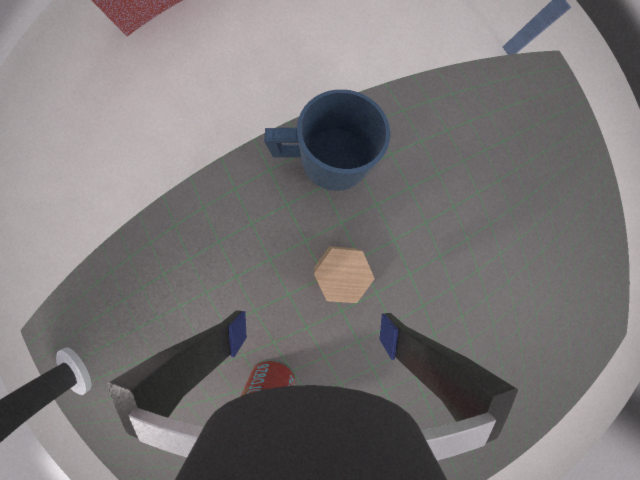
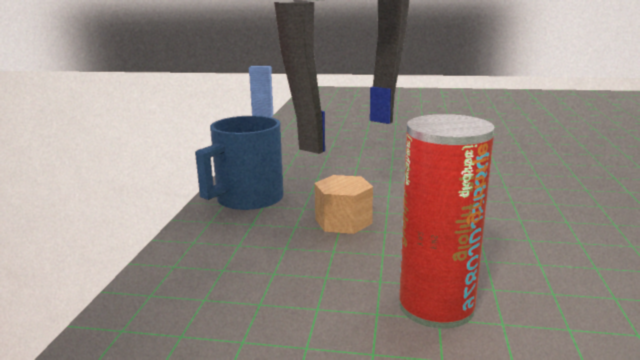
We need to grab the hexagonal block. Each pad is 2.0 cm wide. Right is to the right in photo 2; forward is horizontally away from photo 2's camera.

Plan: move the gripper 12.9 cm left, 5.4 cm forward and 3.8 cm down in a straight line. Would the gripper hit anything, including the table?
Yes
